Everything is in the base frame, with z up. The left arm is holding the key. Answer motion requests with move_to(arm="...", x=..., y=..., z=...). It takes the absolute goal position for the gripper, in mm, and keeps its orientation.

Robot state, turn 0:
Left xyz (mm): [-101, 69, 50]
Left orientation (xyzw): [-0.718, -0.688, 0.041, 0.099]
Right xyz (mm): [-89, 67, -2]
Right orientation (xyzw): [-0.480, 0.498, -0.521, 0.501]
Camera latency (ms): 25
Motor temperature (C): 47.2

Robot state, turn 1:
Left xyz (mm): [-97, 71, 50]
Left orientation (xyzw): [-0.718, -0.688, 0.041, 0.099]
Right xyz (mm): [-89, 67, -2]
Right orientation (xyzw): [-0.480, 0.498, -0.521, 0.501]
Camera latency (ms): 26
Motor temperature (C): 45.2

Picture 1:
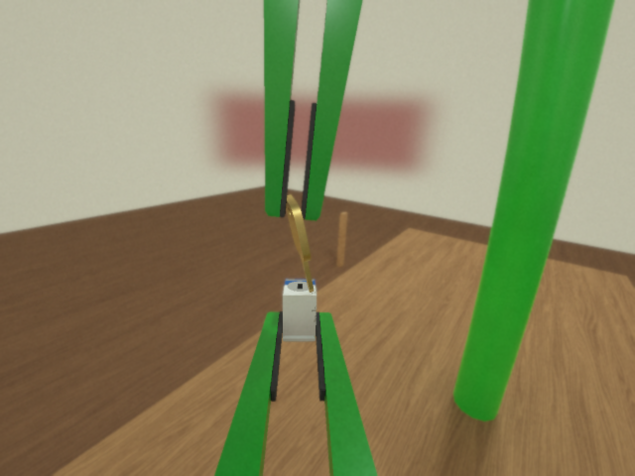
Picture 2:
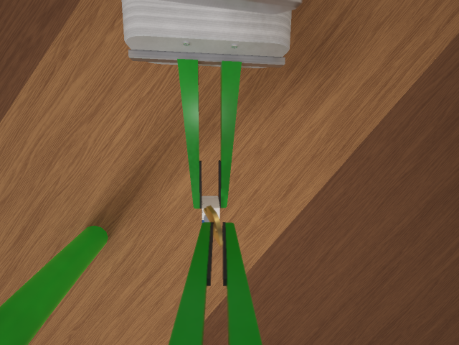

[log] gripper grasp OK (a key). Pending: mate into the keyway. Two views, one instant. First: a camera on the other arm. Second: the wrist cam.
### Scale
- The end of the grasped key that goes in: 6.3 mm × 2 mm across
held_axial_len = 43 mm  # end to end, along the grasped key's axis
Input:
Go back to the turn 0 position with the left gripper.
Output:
move_to(arm="left", x=-101, y=69, z=50)
